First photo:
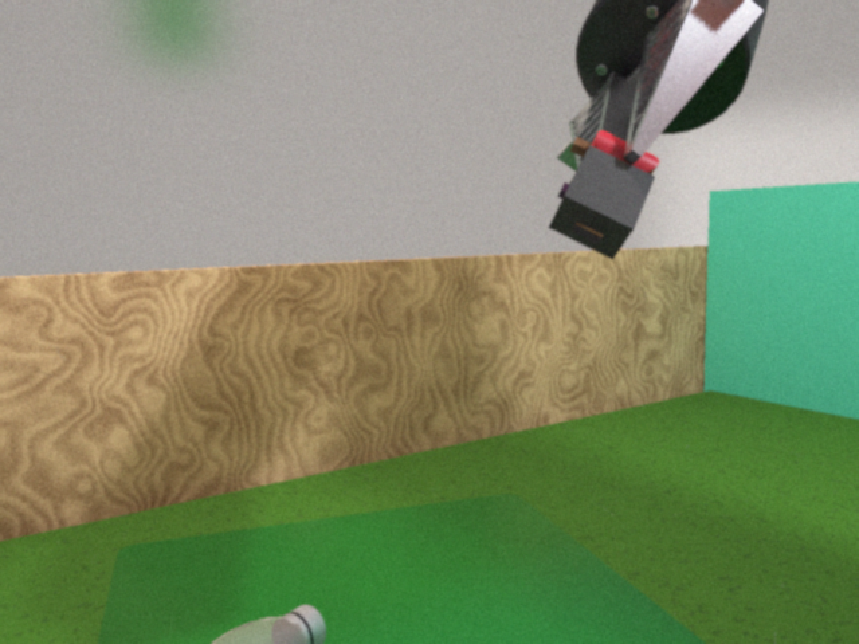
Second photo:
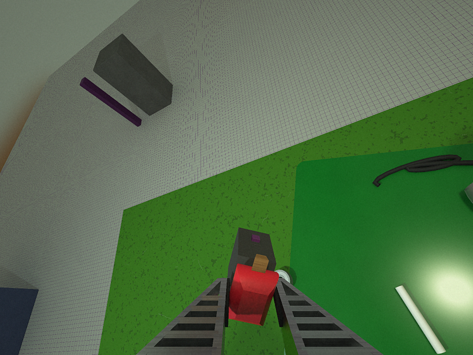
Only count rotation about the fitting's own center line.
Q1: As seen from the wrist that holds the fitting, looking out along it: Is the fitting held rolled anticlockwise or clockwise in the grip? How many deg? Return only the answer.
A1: 13 degrees clockwise
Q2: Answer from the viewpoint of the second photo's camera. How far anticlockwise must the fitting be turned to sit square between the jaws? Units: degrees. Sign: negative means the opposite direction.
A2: +13
